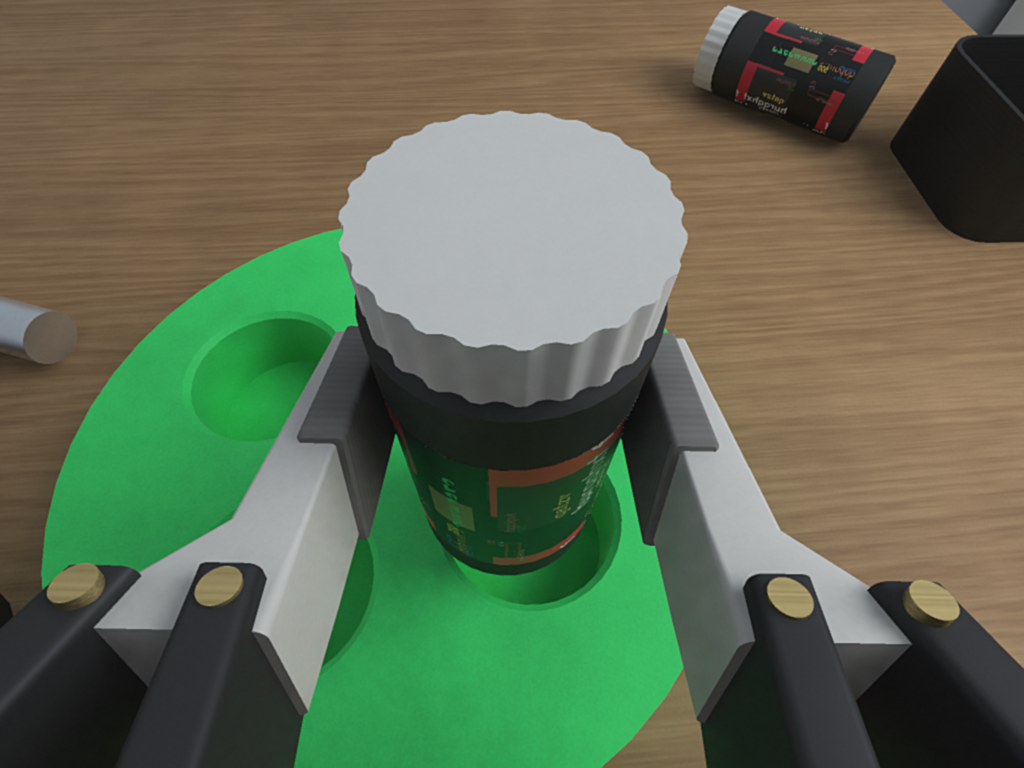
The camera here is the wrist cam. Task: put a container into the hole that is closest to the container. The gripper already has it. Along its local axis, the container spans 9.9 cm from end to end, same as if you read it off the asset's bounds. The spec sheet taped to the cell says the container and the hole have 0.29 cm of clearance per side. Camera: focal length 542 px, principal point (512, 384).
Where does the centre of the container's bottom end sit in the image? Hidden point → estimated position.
(507, 492)
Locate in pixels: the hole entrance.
(529, 512)
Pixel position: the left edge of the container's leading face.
(432, 486)
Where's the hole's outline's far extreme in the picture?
(534, 436)
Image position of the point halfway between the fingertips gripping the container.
(509, 381)
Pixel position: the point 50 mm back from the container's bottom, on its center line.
(509, 402)
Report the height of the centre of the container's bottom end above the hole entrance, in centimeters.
1.5 cm
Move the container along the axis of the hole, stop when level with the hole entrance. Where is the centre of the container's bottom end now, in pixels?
(506, 510)
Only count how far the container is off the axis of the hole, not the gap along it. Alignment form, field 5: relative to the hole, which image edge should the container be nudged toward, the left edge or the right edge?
Right edge
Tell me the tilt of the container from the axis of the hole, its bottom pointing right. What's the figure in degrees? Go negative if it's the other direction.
0
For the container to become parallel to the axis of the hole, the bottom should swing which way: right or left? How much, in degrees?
0°
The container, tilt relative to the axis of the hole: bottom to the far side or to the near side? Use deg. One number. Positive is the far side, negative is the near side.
0
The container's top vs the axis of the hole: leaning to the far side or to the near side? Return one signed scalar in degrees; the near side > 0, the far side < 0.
0
